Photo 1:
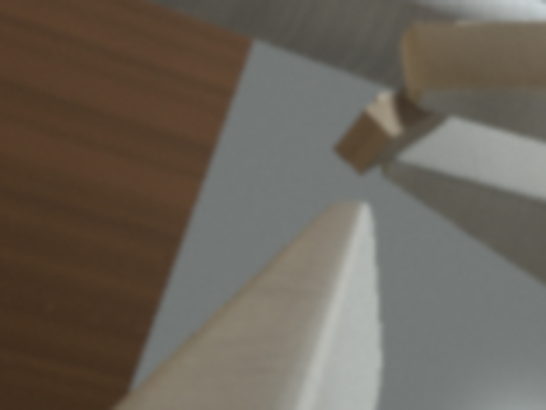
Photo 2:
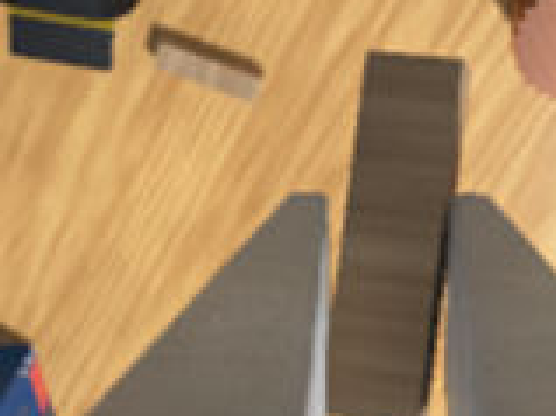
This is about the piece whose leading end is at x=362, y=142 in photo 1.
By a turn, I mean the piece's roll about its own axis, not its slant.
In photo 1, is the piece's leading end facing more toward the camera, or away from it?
Toward
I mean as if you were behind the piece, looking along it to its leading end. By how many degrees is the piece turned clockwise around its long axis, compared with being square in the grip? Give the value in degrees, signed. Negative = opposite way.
-11.2
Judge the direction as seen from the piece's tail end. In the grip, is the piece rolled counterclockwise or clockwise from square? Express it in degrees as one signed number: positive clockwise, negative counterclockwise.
-11.2
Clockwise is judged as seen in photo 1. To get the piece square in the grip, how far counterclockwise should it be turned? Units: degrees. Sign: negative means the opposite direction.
11.2
